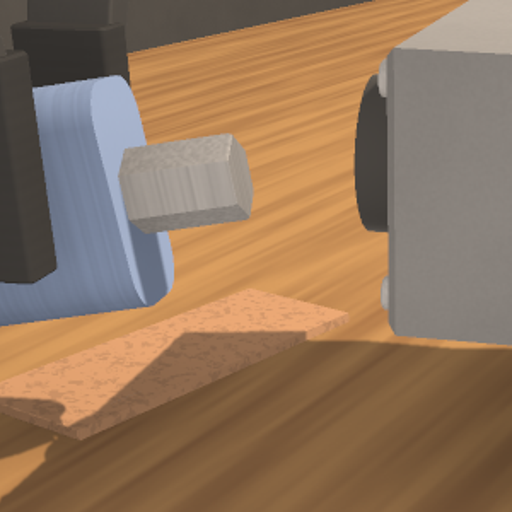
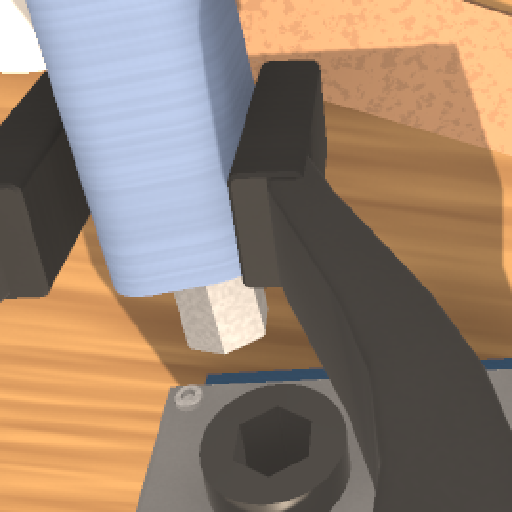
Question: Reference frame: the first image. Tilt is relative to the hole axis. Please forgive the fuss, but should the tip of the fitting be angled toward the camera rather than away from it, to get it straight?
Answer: Yes
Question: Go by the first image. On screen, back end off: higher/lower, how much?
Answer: Lower, 12°
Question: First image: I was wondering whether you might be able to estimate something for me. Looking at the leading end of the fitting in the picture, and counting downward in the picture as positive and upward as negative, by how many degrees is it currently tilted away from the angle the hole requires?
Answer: -12°
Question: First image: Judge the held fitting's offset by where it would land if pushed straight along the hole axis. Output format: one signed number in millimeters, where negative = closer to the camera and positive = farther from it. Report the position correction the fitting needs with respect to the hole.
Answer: 4.0
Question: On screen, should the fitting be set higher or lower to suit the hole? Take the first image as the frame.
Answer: higher
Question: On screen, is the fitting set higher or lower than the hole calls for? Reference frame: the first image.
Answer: lower
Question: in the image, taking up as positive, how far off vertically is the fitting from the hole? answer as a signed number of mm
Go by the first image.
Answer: -5.5 mm
